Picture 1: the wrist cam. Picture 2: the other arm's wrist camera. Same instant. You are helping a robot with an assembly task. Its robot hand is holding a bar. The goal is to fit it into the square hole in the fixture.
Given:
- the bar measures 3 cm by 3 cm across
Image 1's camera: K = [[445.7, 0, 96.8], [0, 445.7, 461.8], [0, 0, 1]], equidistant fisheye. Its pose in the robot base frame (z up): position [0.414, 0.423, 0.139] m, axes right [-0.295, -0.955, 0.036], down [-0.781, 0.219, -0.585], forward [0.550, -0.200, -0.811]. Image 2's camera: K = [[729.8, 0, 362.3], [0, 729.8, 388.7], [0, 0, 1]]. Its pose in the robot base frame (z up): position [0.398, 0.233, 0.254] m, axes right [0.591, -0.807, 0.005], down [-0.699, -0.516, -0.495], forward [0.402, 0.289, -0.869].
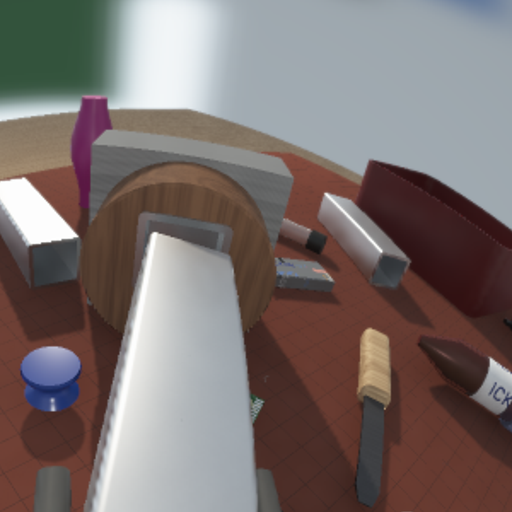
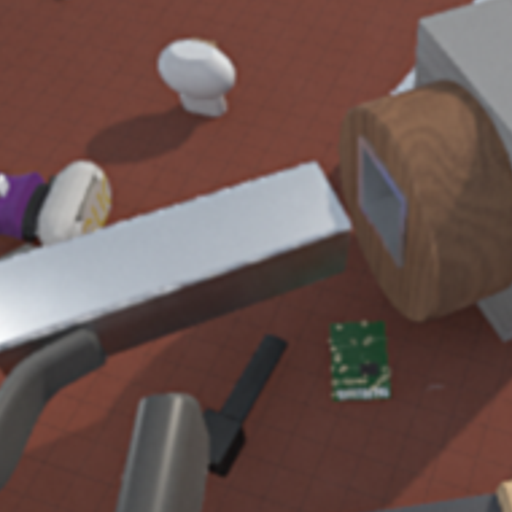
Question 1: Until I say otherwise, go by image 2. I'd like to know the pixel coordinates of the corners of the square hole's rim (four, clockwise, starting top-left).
(362, 145), (401, 202), (397, 260), (362, 205)
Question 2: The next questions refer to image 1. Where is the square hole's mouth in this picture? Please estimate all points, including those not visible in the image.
(180, 259)
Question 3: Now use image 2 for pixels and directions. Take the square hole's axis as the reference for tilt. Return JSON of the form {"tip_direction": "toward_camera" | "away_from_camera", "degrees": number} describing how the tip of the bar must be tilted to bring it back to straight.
{"tip_direction": "toward_camera", "degrees": 2}
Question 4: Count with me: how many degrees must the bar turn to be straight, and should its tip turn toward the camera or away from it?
2 degrees, toward the camera.
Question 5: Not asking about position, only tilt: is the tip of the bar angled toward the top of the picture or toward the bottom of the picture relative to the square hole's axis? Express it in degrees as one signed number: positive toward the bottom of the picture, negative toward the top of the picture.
1
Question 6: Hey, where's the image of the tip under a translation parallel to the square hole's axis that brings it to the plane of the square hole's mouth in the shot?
(381, 200)
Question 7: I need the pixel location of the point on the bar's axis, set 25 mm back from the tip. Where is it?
(265, 240)
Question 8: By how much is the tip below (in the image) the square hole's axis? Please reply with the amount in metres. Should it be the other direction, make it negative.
-0.0011
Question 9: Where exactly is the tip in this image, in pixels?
(329, 218)
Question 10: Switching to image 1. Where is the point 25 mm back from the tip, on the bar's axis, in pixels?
(178, 313)
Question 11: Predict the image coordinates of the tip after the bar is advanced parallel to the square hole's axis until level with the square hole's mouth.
(183, 254)
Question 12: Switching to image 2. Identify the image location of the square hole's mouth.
(380, 204)
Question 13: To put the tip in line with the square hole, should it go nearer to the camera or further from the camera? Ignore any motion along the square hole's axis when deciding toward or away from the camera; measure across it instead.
Further
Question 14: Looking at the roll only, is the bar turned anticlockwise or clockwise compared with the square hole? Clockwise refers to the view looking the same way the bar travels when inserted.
Clockwise
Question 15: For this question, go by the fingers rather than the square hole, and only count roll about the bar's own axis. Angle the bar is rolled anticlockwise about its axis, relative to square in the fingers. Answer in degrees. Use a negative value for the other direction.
-10
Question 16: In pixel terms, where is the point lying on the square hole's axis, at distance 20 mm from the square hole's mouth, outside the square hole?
(330, 221)
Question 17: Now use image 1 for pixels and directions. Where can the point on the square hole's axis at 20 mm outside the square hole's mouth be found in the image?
(177, 283)
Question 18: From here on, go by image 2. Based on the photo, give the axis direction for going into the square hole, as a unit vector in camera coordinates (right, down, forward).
[0.90, -0.37, 0.22]
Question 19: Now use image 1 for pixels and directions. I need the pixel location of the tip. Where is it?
(180, 278)
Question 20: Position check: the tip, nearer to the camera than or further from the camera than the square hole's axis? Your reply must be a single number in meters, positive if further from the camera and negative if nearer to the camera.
-0.0025
